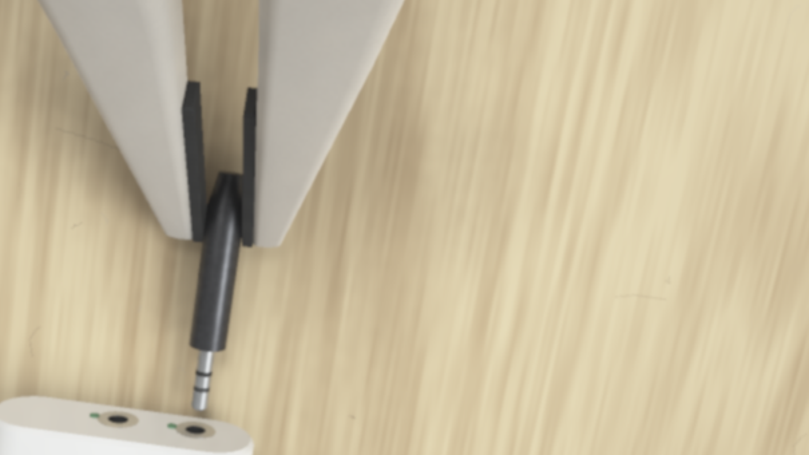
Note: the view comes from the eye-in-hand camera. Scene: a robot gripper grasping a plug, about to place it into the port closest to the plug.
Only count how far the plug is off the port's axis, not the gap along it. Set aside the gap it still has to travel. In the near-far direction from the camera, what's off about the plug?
It's too far from the camera.
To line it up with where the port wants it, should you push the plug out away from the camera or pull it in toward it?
Pull in
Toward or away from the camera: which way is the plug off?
Away from the camera
